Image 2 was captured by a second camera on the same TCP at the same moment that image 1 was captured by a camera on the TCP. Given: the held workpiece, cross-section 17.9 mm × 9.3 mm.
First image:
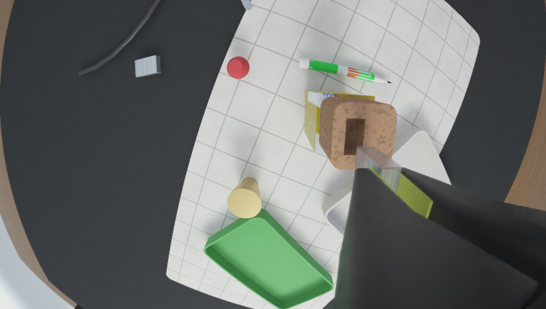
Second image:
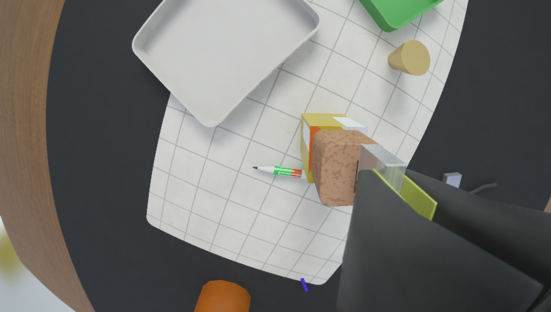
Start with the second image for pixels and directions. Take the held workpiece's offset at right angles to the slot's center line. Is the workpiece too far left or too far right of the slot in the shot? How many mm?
Left, 3 mm
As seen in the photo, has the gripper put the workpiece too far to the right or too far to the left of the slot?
It has put it too far to the left.
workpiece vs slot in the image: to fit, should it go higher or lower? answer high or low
low
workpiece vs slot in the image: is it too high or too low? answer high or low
high
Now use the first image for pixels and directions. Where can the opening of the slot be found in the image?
(354, 137)
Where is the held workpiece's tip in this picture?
(363, 164)
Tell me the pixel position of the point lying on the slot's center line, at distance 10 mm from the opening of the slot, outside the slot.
(361, 142)
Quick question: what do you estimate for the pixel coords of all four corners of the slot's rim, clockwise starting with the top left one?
(346, 118), (365, 118), (362, 155), (343, 155)
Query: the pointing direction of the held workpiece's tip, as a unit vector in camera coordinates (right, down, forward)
[0.03, -0.31, 0.95]
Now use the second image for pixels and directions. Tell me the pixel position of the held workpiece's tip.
(367, 162)
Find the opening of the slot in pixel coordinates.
(364, 176)
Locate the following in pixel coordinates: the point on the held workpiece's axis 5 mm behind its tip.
(370, 165)
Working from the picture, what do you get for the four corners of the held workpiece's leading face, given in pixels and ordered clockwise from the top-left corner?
(361, 144), (376, 145), (372, 178), (357, 178)
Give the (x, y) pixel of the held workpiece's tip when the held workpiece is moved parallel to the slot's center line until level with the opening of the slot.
(361, 156)
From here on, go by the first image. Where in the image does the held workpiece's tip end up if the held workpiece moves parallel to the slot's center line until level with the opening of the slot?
(357, 158)
